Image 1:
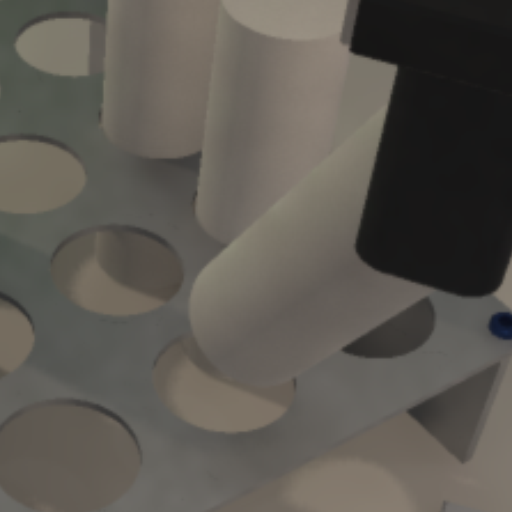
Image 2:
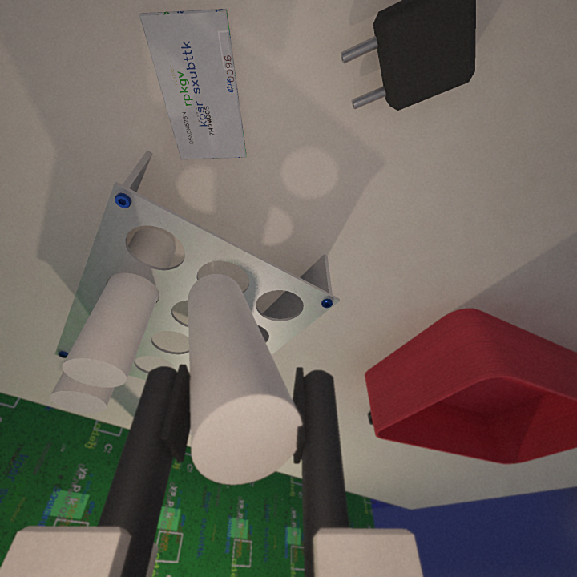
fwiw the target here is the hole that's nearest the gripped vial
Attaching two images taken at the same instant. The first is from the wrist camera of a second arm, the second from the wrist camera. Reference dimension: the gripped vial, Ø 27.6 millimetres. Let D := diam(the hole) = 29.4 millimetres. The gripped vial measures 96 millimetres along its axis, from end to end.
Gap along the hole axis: 17.0 mm
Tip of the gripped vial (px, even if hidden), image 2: (215, 298)

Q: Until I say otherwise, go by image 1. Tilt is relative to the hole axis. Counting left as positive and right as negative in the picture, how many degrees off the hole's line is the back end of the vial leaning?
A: -21°

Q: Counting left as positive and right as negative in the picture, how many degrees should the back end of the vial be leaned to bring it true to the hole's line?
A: 21°

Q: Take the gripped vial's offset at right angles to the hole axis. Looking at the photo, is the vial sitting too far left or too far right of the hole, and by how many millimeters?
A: Too far right, 3.7 mm
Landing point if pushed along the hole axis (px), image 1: (242, 379)
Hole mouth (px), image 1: (224, 378)
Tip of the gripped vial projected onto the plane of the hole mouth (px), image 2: (220, 275)
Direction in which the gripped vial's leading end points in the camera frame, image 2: [-0.29, -0.34, 0.90]
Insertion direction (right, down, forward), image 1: [-0.04, 0.64, 0.76]
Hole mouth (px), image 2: (223, 280)
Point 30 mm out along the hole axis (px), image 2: (214, 323)
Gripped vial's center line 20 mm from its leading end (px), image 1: (300, 284)
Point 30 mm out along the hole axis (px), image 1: (241, 267)
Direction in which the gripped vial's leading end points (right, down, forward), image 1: [-0.33, 0.23, 0.92]

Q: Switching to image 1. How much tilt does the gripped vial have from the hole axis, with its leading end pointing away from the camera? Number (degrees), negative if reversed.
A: 23

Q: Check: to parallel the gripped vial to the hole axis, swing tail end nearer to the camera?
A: No
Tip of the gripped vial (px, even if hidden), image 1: (252, 319)
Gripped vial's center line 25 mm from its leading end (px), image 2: (220, 319)

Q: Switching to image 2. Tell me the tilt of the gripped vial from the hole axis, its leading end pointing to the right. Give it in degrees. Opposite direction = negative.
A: -9
